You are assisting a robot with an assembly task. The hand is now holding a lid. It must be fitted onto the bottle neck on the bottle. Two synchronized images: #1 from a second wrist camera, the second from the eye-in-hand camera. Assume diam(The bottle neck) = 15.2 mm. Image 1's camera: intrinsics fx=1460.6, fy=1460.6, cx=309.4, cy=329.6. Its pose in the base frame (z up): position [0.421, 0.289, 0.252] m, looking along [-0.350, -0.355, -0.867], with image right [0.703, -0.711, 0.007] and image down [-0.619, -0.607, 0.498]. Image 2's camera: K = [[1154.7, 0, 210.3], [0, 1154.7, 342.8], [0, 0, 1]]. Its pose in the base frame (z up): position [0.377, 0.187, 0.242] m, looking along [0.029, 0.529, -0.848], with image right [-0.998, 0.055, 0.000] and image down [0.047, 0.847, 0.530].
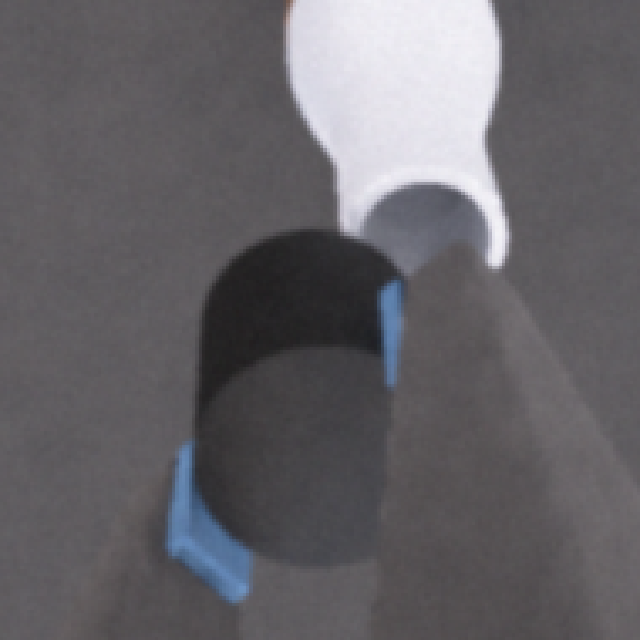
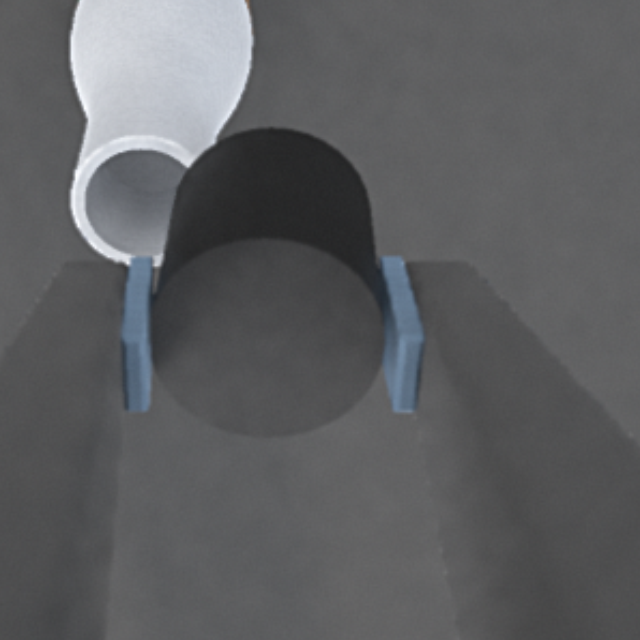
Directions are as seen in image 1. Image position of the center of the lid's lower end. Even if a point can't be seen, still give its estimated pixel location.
[310, 329]
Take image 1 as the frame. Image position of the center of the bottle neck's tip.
[424, 243]
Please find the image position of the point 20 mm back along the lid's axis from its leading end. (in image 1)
[320, 437]
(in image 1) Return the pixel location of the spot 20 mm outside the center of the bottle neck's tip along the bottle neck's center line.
[443, 354]
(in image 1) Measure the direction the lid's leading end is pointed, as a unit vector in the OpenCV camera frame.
[-0.04, -0.44, 0.90]
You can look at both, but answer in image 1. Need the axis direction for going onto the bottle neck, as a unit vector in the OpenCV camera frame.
[-0.01, -0.50, 0.87]
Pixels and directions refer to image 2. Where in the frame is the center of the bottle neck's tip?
[143, 204]
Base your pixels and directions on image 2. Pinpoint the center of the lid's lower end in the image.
[271, 219]
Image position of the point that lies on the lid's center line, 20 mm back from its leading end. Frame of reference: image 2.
[266, 321]
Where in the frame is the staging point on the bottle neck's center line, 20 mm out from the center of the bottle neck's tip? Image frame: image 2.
[132, 299]
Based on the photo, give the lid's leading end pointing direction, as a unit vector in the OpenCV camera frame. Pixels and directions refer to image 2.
[0.07, -0.55, 0.83]
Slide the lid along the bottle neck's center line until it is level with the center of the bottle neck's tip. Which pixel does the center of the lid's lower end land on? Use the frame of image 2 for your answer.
[270, 212]
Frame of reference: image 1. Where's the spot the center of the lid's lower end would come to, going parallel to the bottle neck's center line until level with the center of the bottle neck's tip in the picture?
[310, 321]
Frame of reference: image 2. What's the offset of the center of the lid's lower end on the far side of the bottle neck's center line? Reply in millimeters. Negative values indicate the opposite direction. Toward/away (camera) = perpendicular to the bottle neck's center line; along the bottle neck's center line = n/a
1
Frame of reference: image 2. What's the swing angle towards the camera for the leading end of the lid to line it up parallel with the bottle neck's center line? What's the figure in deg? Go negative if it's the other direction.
-1
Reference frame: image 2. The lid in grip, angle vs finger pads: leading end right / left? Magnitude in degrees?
right, 4°
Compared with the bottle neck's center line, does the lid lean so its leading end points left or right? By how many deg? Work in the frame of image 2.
right, 4°
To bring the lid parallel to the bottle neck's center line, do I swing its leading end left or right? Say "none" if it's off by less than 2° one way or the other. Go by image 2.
left
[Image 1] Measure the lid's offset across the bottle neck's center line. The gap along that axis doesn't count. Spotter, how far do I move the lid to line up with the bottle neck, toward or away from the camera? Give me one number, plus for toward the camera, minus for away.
+7 mm
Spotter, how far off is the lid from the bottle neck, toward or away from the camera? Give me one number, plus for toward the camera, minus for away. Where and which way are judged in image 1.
-7 mm
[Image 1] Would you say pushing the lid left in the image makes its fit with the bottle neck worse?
Yes
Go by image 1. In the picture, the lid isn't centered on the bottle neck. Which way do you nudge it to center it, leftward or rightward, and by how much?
Rightward, 11 mm
